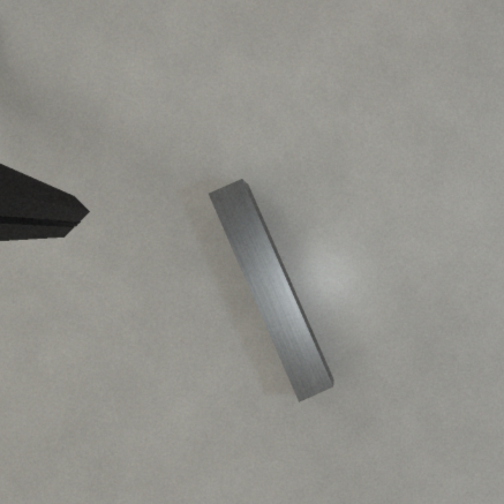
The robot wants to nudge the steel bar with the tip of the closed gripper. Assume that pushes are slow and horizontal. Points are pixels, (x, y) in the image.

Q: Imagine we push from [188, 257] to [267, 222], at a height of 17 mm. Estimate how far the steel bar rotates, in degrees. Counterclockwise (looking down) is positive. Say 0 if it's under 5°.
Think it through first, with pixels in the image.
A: In the image, it goes mostly right.
The center of mass is at [272, 289].
The push's line passes above the center of mass.
Pushing right, above the center of mass, turns it clockwise.
Answer: -24
